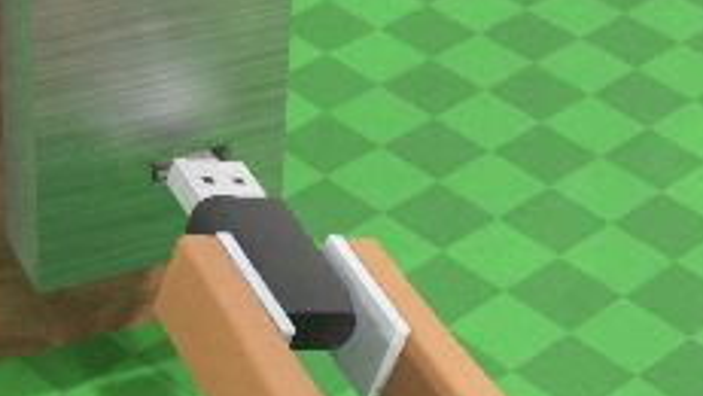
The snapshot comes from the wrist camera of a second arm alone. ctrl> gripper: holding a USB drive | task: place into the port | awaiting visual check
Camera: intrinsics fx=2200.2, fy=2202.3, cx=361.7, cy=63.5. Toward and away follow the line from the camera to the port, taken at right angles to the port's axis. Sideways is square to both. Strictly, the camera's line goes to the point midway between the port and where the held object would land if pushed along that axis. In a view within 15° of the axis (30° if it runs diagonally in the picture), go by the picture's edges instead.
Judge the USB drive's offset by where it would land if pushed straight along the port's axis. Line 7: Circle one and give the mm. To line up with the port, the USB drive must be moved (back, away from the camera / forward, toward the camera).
Back, away from the camera, 3 mm

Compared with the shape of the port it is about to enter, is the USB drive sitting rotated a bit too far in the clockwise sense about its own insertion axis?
Yes
